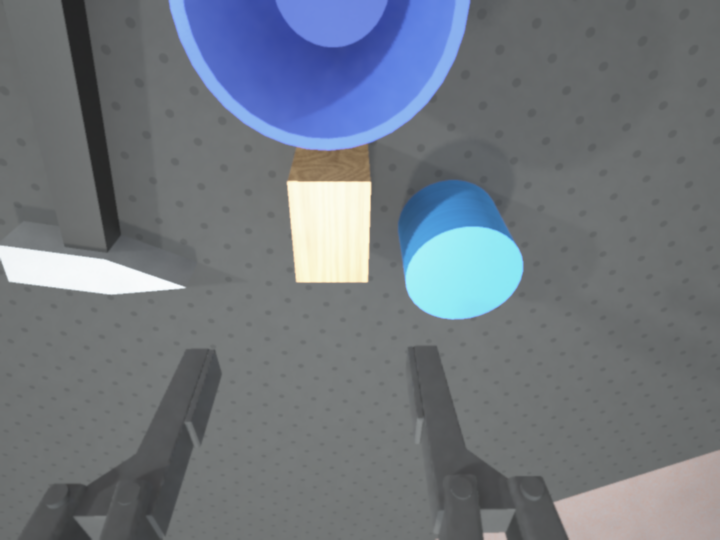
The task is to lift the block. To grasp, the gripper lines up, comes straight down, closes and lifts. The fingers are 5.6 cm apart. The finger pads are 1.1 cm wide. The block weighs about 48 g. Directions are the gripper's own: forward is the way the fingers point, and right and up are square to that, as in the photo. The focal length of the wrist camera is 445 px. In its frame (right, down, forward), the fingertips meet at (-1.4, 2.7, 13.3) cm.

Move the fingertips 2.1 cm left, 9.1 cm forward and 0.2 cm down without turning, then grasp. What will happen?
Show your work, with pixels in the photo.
Open fingertips: (221, 215) and (342, 213)
Their height above the table: 2.9 cm
Way in: a finger hits the block at (342, 225).
Answer: A finger hits the block on the way in.

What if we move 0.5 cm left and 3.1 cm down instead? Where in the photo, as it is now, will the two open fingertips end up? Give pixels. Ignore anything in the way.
(222, 423) and (386, 420)

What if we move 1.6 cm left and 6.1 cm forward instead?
(215, 247) and (352, 245)

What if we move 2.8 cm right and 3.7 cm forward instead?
(319, 282) and (471, 280)

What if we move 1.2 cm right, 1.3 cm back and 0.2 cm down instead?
(253, 402) and (454, 399)
